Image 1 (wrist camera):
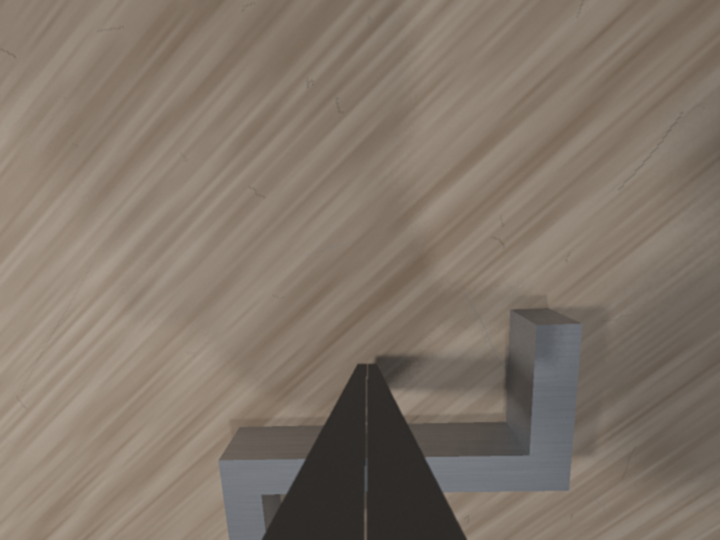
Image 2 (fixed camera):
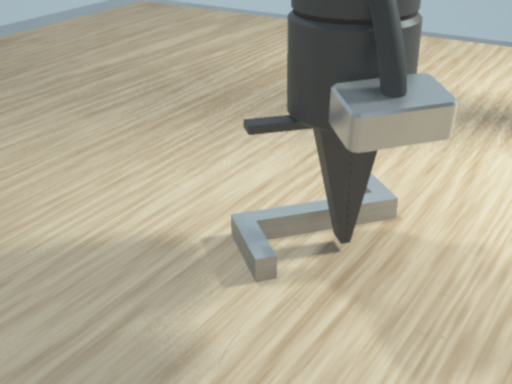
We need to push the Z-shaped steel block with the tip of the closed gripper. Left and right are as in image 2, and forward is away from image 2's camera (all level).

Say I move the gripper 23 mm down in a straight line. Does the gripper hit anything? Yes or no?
Yes
